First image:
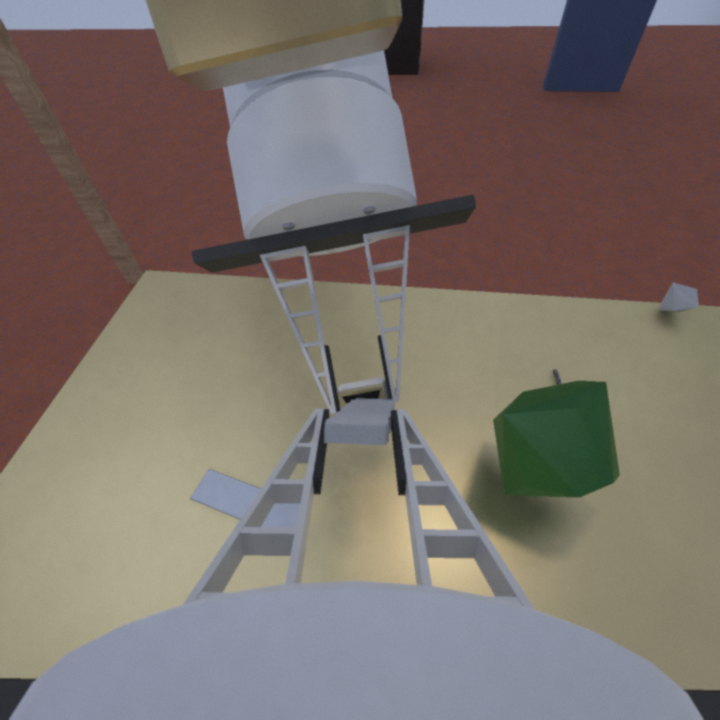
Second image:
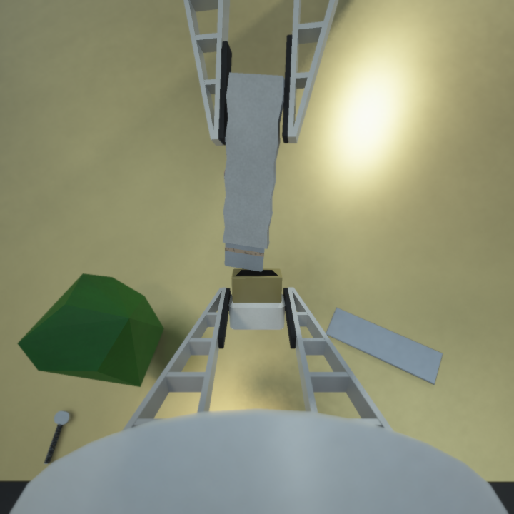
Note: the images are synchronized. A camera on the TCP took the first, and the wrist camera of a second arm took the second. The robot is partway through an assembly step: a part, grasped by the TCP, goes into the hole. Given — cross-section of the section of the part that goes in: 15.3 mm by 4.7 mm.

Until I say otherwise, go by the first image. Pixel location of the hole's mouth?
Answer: (362, 399)
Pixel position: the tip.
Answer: (374, 404)
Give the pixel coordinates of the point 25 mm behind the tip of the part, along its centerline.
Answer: (369, 412)
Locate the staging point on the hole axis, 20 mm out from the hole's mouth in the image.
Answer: (361, 407)
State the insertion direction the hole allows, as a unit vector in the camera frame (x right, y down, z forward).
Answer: [0.03, -0.08, 1.00]
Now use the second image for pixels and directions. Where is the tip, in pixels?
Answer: (244, 266)
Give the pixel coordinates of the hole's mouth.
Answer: (256, 272)
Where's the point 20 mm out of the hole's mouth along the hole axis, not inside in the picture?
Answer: (256, 223)
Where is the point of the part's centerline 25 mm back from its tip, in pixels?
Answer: (248, 205)
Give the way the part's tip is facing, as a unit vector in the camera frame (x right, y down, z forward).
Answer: [-0.07, 0.89, 0.45]
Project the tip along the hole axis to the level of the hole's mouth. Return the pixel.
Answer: (244, 270)
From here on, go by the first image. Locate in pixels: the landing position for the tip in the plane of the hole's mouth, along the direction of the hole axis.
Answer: (374, 403)
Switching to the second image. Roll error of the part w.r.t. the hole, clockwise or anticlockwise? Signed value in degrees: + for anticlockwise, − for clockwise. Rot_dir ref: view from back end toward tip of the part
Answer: -11
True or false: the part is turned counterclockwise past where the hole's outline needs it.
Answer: False
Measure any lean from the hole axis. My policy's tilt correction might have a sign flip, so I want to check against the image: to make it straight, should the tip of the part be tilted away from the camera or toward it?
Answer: The tip should be tilted toward the camera.
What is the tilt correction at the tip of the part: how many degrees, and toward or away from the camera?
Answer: 3° toward the camera
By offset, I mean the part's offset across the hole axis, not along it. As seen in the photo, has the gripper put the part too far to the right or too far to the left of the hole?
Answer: It has put it too far to the left.
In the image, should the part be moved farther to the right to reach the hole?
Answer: Yes
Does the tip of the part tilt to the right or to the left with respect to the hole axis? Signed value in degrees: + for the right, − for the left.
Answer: -5
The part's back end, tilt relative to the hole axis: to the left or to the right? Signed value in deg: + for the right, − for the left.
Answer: +5
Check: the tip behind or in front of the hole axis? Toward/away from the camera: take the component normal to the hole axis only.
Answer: behind
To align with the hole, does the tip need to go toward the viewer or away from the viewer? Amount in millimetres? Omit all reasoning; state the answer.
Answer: 2.8 mm toward
